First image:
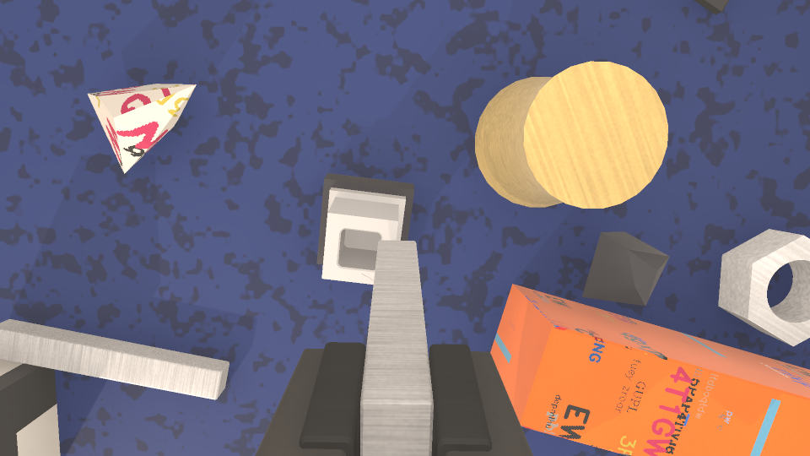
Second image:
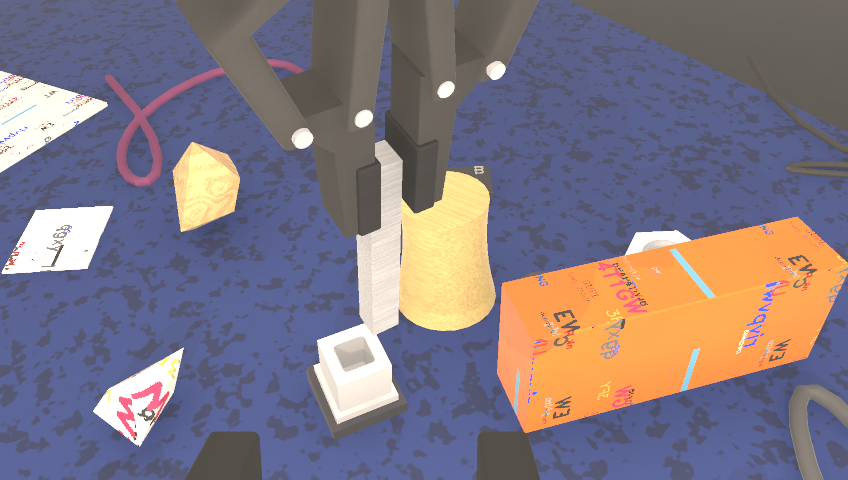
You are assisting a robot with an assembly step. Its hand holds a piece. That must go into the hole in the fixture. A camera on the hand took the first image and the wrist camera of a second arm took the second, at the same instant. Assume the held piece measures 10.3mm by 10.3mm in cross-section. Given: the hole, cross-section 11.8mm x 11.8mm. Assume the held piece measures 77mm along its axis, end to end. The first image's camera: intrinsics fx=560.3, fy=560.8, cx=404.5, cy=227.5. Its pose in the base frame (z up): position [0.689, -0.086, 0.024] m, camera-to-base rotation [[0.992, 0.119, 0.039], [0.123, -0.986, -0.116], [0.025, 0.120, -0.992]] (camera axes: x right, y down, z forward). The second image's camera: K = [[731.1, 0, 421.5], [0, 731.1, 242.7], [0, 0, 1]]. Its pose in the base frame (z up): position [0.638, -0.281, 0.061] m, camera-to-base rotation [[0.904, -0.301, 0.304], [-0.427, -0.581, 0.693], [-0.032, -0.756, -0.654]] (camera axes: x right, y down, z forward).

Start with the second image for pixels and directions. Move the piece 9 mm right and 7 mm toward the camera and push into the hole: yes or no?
No. That move goes the wrong way. Roll the piece 6° clockwise, as seen from its back end. Shift the piece 9 mm left and 7 mm toward the camera. Then slide it straight in.
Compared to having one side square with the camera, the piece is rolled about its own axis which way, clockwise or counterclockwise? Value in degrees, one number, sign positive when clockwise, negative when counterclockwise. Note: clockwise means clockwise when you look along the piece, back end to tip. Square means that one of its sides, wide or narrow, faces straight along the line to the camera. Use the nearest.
-29
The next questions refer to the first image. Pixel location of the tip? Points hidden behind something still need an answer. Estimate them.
[396, 258]
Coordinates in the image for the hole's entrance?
[359, 250]
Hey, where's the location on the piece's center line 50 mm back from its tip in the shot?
[396, 343]
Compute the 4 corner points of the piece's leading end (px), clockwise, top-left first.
[379, 241], [414, 241], [413, 274], [379, 273]
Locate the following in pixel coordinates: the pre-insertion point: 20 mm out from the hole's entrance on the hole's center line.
[353, 275]
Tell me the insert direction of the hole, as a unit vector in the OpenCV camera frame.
[0.00, -0.29, 0.96]
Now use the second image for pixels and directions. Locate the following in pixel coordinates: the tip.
[378, 320]
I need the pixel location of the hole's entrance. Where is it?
[354, 352]
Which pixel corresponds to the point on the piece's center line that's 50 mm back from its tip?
[378, 223]
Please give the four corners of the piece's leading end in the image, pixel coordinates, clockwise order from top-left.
[360, 315], [384, 305], [397, 324], [373, 335]
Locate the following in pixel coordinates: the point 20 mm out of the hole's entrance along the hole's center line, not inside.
[352, 321]
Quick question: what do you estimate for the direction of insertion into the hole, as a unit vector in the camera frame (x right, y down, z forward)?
[-0.04, 0.64, 0.76]
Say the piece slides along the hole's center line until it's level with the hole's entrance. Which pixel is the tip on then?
[379, 336]
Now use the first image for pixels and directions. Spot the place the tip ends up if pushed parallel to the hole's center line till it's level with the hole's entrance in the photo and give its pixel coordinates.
[397, 245]
